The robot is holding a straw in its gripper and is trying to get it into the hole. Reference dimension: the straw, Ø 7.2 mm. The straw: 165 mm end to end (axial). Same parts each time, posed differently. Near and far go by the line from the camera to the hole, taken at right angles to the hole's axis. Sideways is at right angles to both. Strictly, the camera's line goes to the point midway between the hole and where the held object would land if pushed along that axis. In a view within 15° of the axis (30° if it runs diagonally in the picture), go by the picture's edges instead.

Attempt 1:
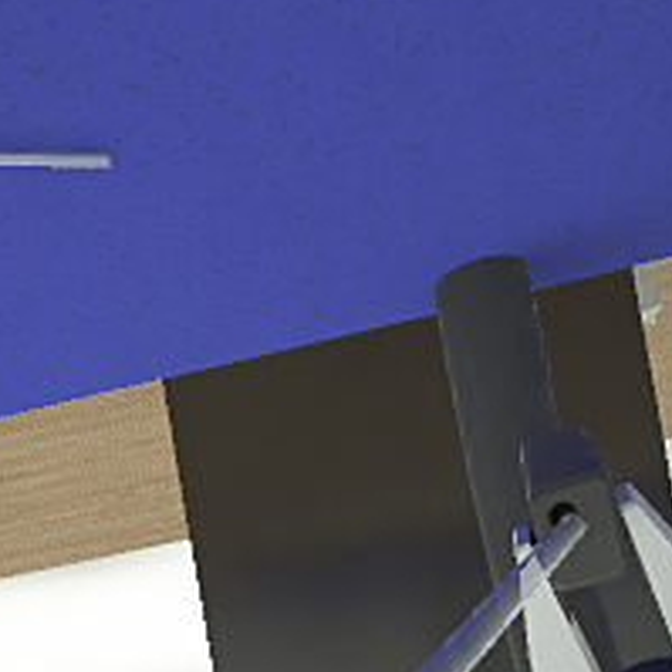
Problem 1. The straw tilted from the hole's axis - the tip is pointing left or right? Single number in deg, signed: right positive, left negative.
16

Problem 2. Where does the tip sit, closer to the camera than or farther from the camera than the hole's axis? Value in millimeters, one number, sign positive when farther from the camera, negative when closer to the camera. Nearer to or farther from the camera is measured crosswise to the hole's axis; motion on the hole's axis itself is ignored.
3
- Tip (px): (572, 527)

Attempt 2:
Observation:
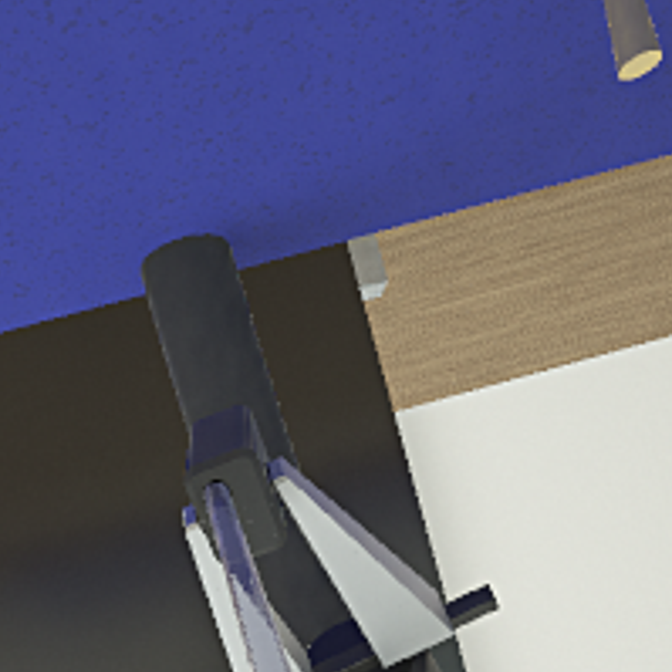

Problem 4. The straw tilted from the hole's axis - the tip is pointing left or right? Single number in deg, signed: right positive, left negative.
-5

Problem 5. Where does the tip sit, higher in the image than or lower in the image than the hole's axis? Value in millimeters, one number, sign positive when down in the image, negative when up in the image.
0

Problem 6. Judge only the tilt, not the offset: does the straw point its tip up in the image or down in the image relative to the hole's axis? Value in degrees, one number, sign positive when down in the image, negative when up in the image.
-2
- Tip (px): (216, 494)

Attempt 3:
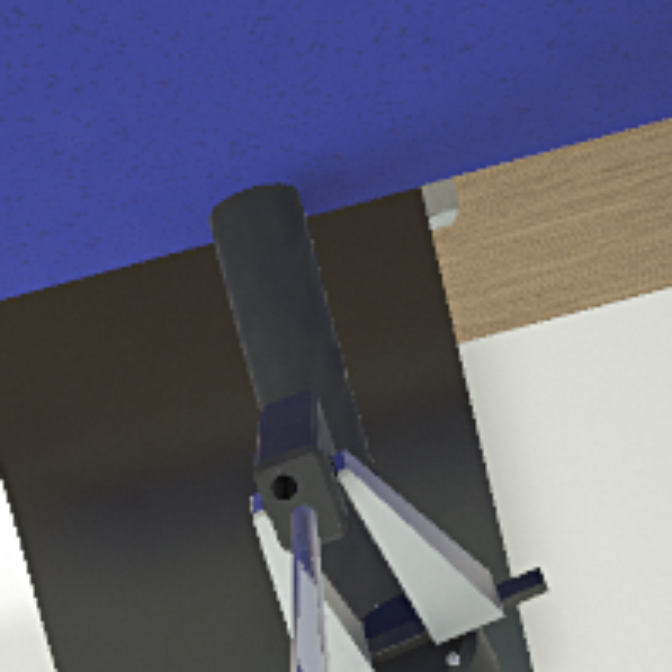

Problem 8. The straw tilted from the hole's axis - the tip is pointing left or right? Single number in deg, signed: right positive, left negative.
0

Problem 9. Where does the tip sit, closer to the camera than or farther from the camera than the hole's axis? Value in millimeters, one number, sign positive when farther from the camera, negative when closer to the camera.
3

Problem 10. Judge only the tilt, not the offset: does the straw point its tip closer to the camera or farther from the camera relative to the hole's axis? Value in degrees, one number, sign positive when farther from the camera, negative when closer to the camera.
5
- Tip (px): (304, 517)

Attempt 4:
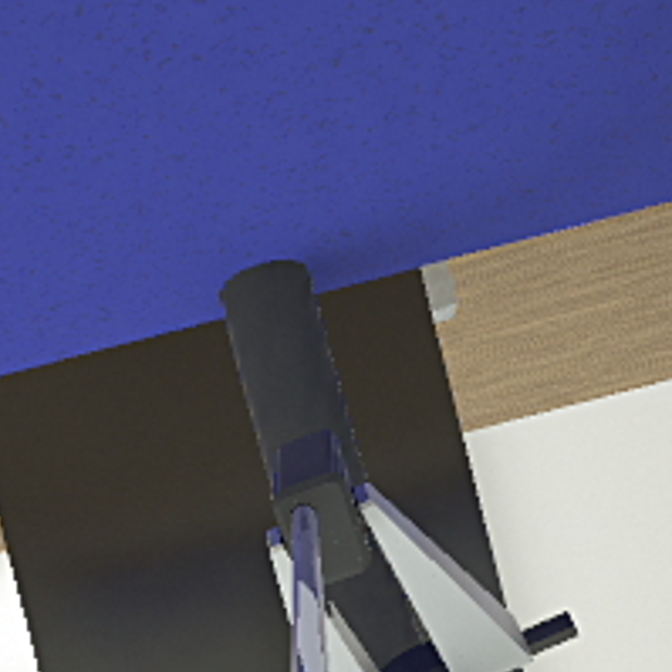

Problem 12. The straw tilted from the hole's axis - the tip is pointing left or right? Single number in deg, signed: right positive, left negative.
0

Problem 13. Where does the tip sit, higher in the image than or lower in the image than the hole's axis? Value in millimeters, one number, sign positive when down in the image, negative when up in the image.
0

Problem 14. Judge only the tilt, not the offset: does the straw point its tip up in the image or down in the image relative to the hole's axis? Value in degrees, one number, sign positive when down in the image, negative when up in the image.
0
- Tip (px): (304, 517)

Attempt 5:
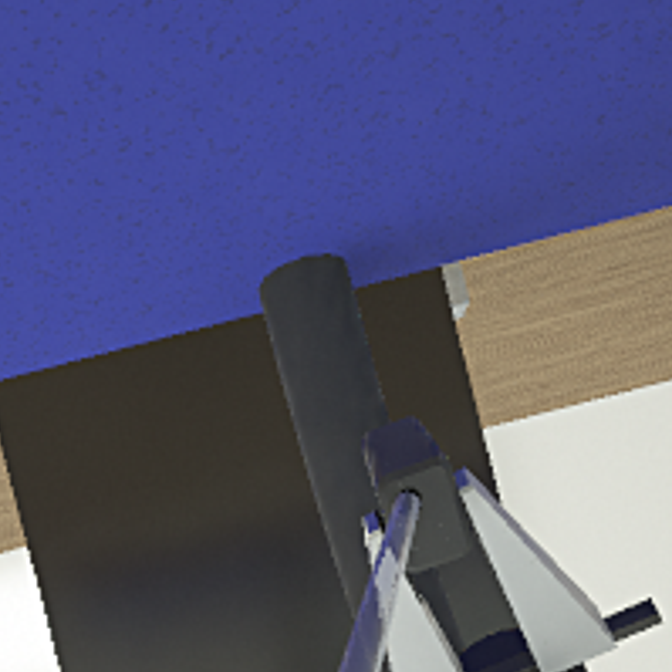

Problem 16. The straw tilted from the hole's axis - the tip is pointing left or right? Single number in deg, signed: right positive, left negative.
10

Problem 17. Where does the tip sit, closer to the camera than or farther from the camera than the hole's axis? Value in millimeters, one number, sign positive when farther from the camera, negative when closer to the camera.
-1
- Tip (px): (407, 504)

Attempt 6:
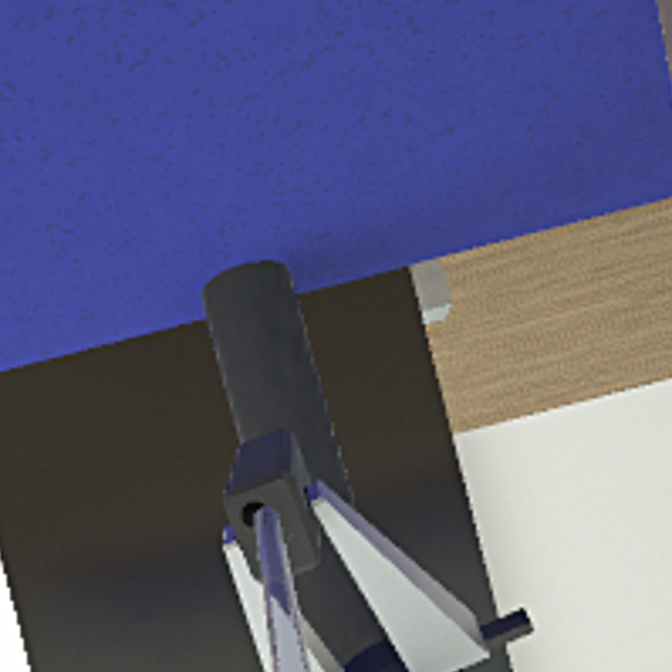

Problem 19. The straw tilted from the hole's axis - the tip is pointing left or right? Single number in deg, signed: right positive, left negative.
-4

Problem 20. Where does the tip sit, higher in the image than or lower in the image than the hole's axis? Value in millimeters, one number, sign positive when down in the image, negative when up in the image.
0

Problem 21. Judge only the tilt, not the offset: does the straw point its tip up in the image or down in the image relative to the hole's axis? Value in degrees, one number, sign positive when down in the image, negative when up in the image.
0
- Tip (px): (266, 519)

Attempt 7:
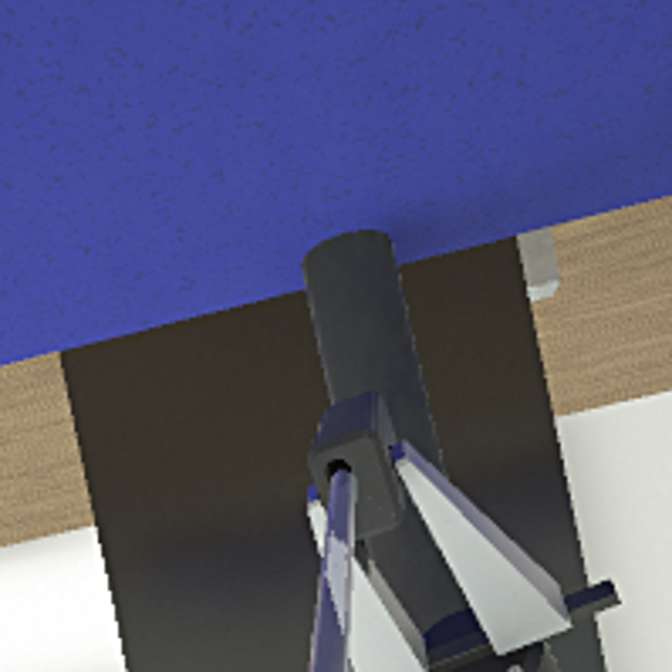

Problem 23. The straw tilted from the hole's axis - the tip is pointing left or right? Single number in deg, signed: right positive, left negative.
-2

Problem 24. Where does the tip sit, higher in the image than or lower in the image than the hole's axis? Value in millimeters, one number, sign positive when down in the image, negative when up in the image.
0

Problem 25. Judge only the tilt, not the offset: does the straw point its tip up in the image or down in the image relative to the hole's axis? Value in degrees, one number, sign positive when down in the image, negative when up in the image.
-3
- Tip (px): (343, 482)

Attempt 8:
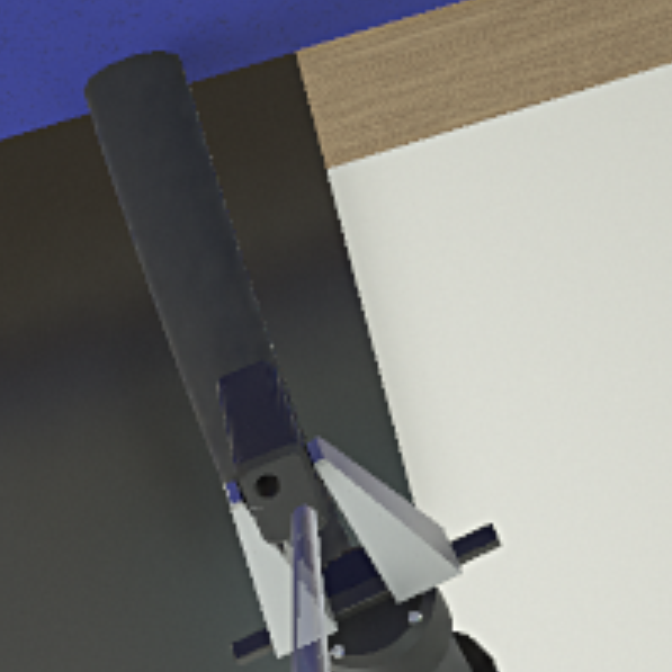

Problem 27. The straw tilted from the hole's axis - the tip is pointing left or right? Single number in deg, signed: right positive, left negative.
4

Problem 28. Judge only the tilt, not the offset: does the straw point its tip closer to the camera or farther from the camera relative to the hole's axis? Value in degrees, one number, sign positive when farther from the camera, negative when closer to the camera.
16
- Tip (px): (304, 517)
